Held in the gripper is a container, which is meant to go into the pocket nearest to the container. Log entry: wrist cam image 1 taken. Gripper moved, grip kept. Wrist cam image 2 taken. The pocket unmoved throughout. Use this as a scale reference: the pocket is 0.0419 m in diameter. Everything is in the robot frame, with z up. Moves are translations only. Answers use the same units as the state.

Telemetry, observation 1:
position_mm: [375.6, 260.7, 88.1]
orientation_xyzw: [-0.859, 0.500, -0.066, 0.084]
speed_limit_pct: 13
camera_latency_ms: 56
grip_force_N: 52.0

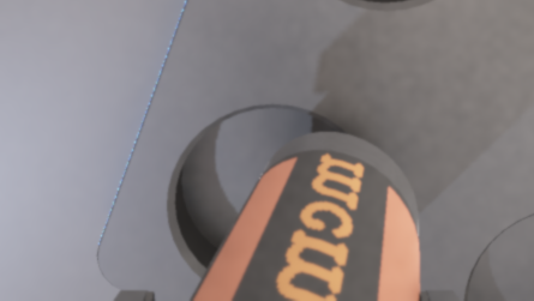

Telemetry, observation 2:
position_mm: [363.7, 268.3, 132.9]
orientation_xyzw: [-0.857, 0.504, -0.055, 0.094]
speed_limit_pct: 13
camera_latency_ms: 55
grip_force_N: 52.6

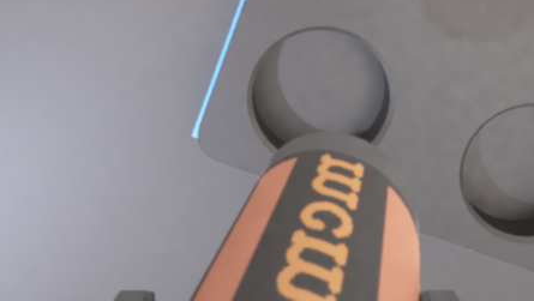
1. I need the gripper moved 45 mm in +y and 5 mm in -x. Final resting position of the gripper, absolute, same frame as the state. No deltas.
[358.7, 313.3, 132.9]
